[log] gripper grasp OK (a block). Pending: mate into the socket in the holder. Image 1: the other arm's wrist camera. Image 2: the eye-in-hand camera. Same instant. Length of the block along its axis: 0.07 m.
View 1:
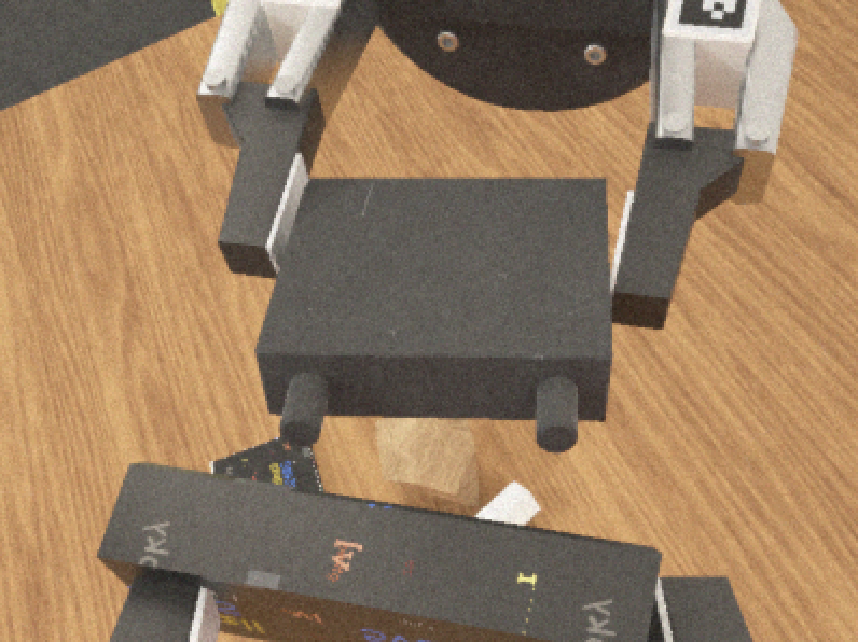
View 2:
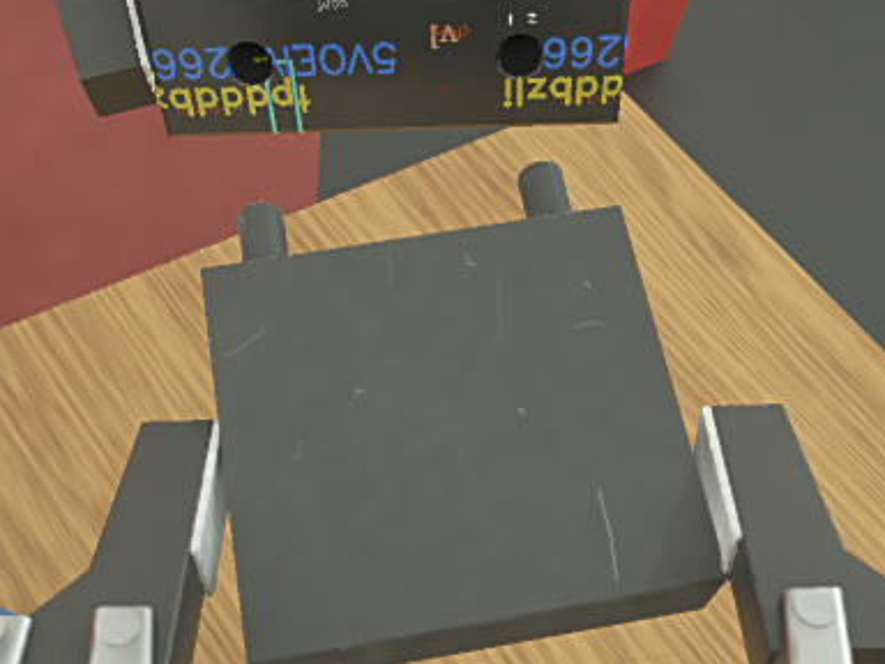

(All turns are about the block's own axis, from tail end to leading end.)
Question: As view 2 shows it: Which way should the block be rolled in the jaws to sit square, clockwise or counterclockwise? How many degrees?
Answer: 2° counterclockwise
